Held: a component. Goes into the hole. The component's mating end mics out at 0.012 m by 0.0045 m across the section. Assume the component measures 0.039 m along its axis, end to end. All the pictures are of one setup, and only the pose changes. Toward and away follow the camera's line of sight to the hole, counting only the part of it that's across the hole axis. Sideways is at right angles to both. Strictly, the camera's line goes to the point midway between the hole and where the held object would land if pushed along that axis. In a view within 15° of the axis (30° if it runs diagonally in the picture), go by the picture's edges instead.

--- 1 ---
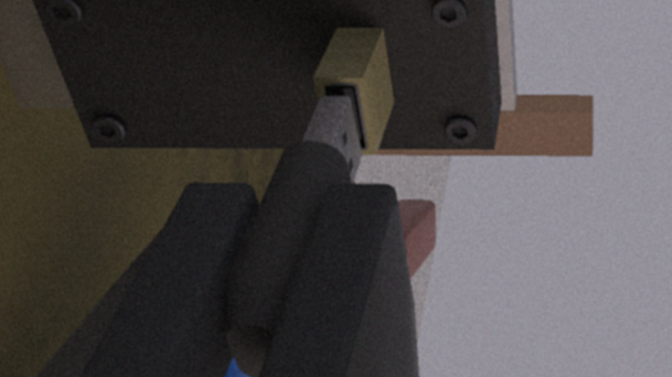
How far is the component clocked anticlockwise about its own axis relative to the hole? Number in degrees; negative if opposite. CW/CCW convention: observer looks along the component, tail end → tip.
0

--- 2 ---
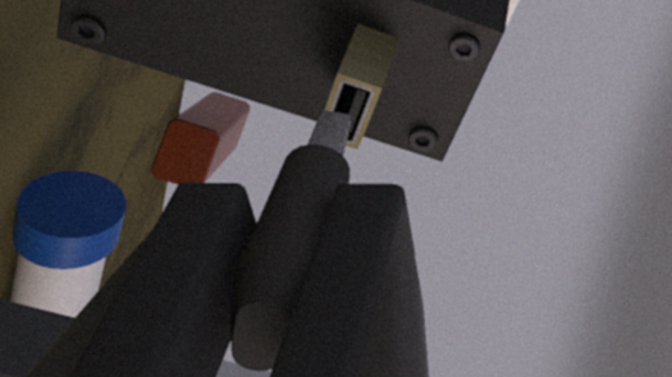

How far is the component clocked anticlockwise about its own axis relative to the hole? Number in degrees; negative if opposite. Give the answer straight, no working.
8

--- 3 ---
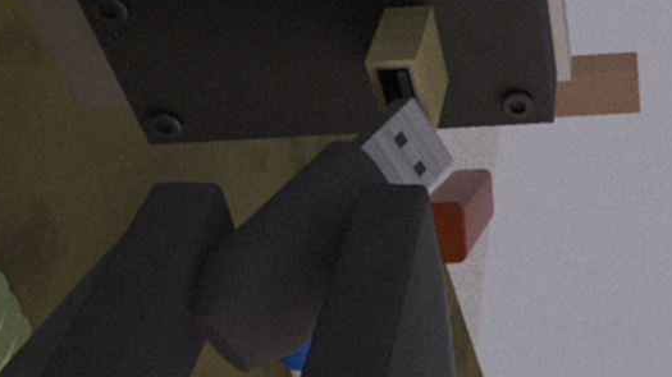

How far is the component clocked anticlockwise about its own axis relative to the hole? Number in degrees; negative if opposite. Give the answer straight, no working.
23

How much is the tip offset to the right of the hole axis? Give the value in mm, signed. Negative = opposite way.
5

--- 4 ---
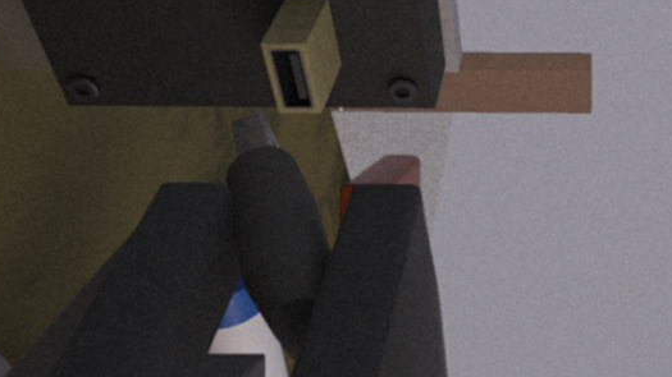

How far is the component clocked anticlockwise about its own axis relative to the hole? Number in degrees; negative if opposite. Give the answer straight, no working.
10

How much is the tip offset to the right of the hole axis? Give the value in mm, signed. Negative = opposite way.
0

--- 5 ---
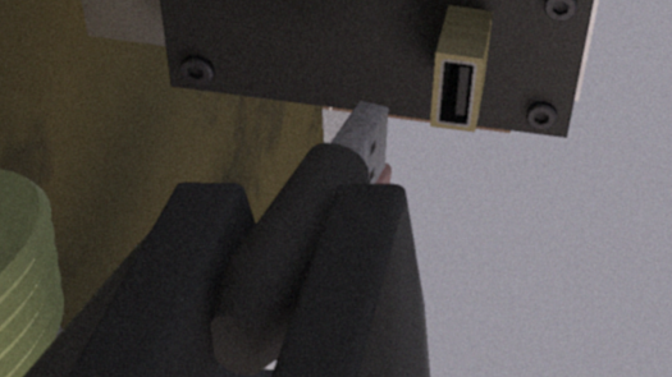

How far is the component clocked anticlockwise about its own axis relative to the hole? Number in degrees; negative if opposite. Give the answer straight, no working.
0

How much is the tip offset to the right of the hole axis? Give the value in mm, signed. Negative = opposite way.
-11

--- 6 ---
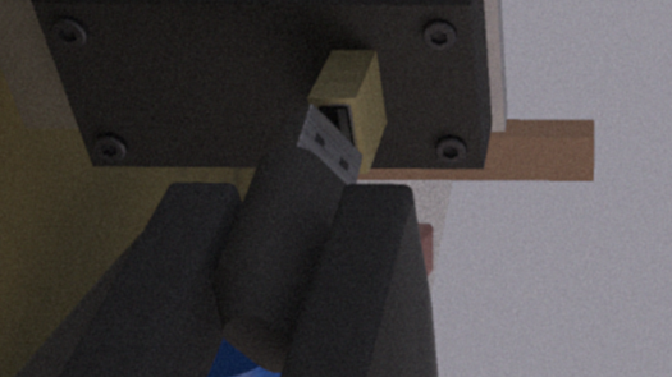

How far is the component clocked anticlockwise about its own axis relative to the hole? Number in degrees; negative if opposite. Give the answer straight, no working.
31

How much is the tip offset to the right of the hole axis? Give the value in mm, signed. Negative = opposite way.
-2

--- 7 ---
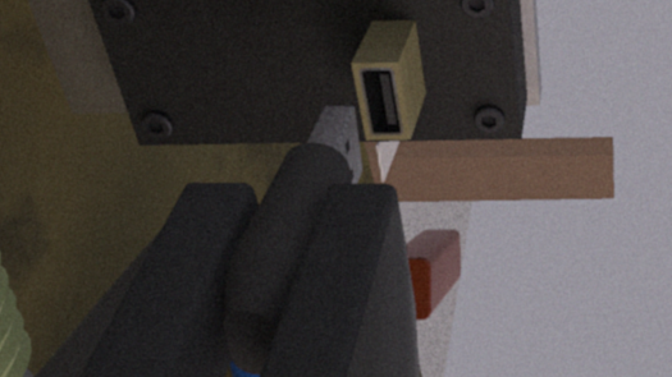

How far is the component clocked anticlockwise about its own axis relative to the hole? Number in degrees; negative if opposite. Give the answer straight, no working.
-3

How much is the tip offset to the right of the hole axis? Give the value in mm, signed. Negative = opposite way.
-3

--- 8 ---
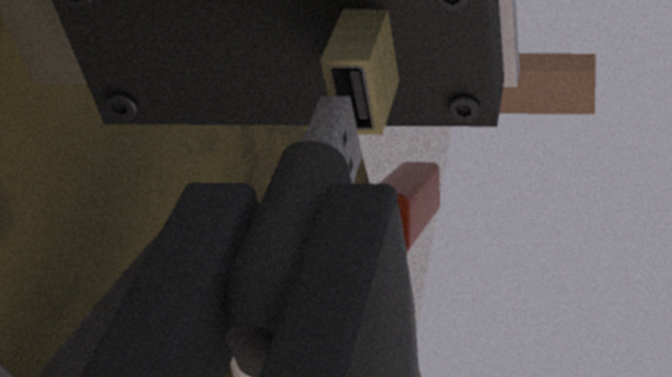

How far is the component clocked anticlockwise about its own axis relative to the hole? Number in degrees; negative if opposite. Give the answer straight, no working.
0

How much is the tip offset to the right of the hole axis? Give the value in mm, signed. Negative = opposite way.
0
